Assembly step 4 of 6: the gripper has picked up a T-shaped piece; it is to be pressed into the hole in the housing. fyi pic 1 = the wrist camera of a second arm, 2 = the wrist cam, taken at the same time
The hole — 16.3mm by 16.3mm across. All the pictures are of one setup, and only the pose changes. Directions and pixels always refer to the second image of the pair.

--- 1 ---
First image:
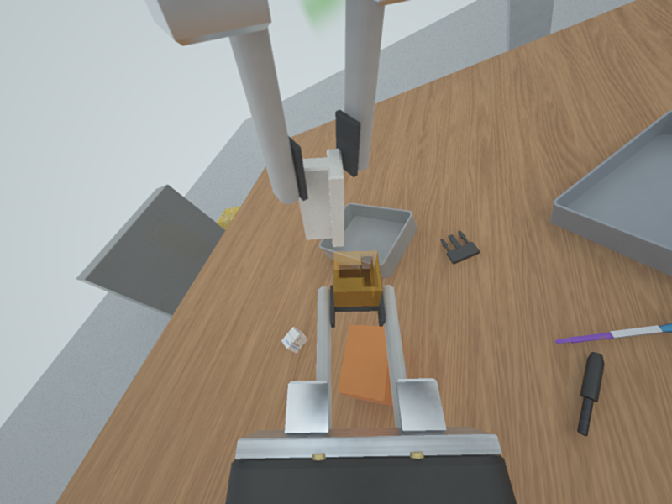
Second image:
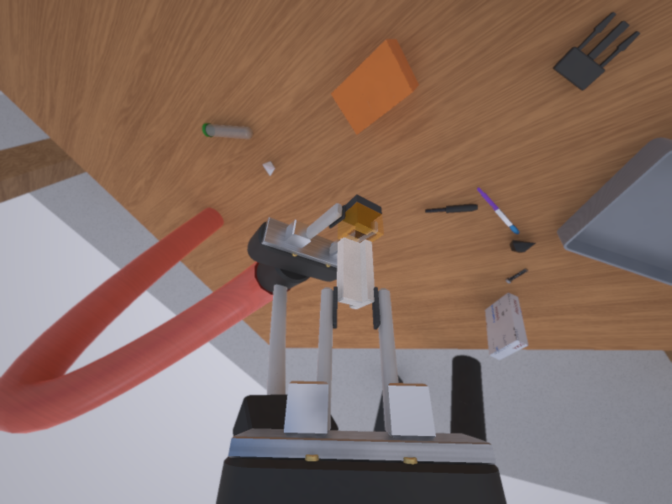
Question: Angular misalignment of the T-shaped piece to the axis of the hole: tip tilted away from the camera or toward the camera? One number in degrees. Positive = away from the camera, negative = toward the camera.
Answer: 0
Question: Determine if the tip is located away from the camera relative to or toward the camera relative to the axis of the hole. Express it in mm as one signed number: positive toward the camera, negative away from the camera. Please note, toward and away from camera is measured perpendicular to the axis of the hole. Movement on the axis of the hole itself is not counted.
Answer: 16.5

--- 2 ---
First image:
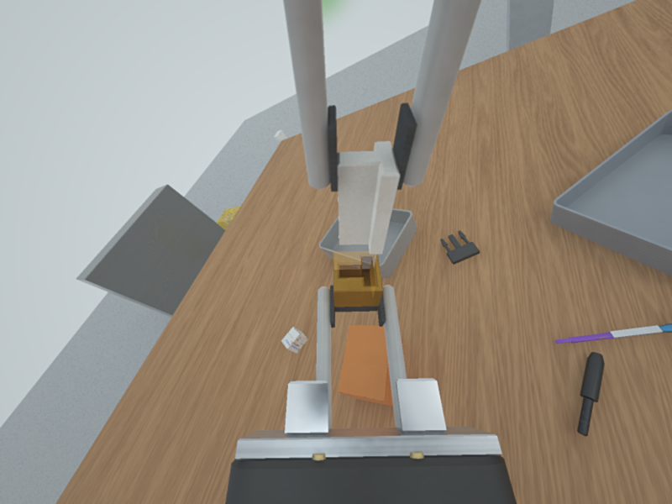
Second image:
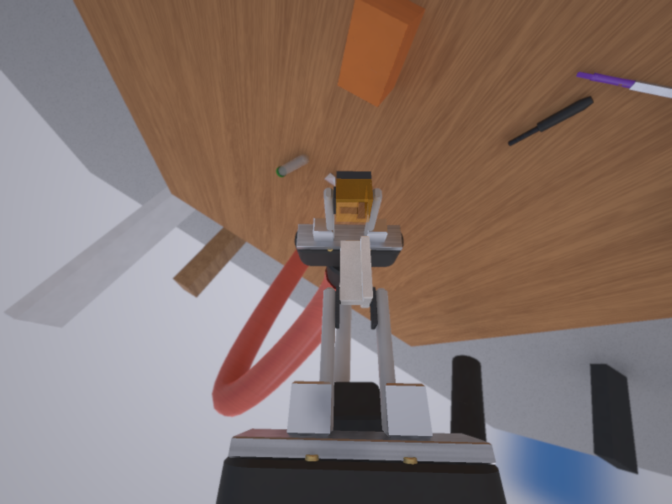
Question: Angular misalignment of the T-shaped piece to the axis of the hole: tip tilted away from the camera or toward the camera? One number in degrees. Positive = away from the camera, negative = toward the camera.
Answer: 0
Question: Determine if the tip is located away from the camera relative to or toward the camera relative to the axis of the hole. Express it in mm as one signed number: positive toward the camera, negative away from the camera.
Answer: 0.0

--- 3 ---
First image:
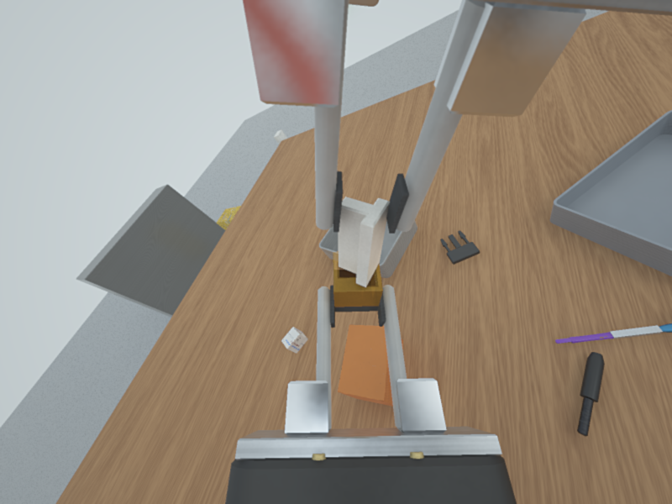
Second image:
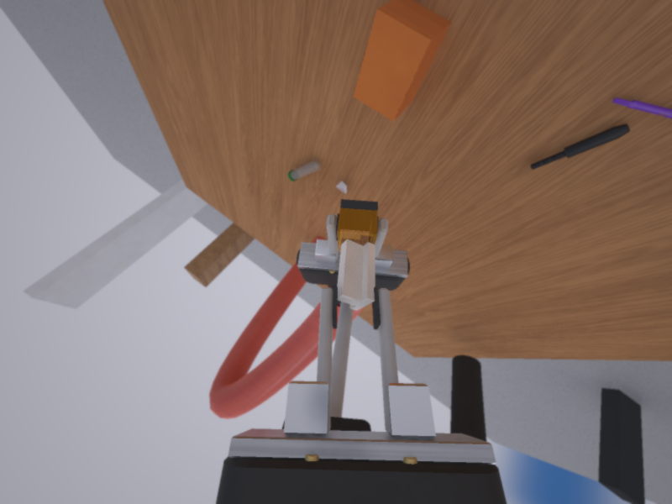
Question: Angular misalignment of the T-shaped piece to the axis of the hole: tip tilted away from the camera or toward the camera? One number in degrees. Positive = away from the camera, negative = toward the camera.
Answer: 6
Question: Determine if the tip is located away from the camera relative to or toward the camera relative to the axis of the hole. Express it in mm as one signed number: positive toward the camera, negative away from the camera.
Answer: -0.2

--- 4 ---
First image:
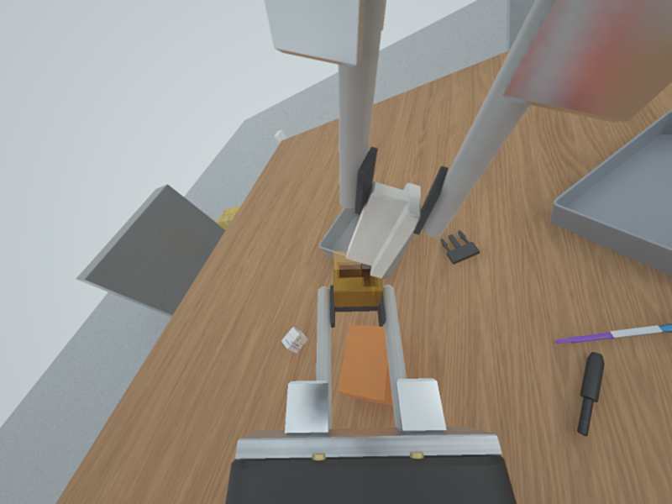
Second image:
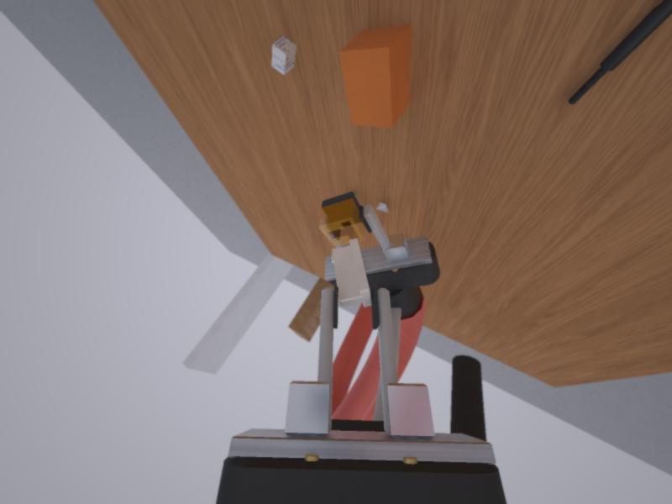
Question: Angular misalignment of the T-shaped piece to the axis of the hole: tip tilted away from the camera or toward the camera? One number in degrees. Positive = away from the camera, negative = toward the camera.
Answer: 6
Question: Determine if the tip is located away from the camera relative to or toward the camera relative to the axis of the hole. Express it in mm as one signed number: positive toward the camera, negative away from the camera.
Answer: -0.3

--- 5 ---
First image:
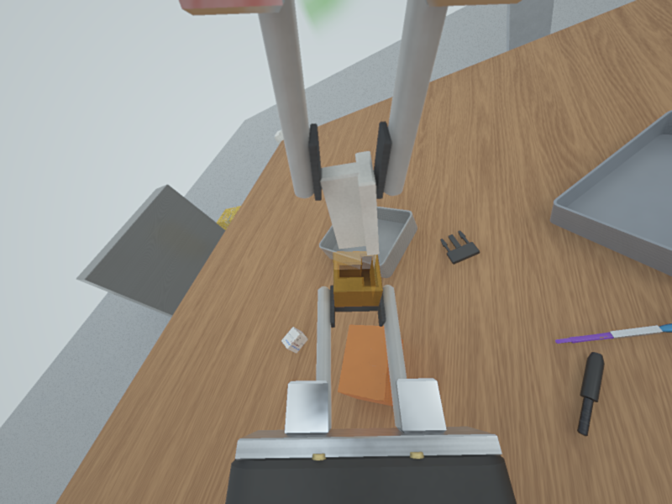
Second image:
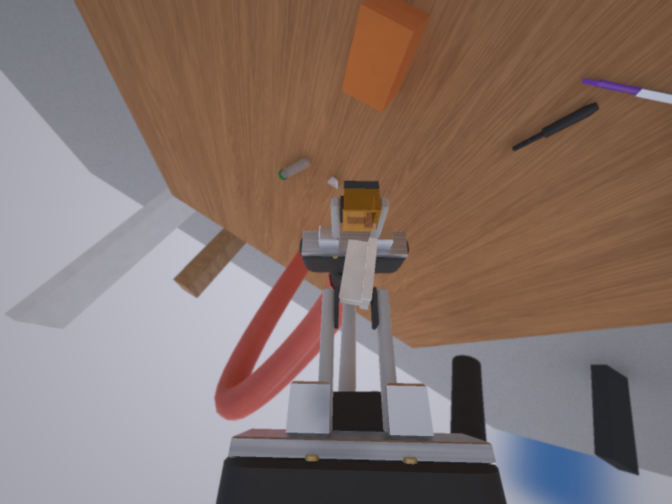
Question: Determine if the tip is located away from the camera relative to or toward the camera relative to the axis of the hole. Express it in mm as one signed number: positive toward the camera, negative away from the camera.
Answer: 2.9
